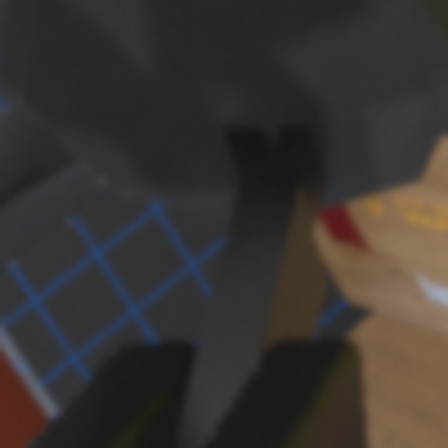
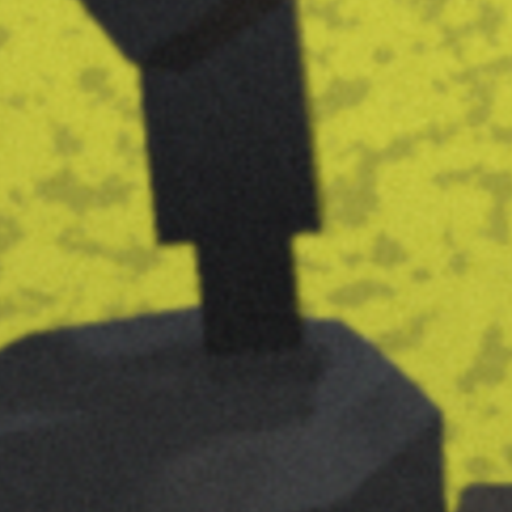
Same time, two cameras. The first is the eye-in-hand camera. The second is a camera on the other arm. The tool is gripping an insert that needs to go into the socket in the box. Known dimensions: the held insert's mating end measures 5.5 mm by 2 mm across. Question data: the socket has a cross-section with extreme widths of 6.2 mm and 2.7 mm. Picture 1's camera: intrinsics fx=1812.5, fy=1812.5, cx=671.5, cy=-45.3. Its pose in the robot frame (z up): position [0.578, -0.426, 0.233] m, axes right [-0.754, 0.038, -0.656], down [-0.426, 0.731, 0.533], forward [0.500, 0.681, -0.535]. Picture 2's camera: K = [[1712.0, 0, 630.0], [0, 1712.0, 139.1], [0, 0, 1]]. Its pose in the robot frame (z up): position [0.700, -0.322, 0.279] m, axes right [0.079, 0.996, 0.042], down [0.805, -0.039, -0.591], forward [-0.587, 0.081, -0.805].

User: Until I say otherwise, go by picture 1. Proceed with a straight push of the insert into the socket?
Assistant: Not yet. Roll the insert 2 degrees clockwise, as seen from its rear end. Move the insert 3.1 mm left and 1.9 mm away from the camera. Then guide it straight in.

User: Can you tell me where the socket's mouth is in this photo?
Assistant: (252, 158)

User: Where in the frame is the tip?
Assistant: (303, 152)

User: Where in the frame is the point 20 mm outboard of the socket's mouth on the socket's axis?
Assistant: (188, 422)

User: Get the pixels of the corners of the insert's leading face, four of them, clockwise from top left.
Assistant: (280, 124), (310, 123), (325, 180), (296, 181)

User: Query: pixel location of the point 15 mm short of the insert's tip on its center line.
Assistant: (259, 339)

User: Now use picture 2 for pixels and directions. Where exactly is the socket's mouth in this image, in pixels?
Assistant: (263, 372)

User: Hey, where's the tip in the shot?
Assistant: (256, 346)

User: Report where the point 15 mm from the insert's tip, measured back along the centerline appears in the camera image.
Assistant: (226, 90)

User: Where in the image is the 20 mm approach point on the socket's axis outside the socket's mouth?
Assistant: (236, 14)

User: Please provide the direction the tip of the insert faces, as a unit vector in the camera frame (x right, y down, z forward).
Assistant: [0.06, 0.97, 0.24]

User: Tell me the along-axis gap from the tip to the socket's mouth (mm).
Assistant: 0.2 mm

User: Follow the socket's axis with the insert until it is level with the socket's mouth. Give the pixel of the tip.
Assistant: (256, 350)

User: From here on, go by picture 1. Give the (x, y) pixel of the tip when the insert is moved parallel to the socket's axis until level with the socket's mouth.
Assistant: (303, 149)
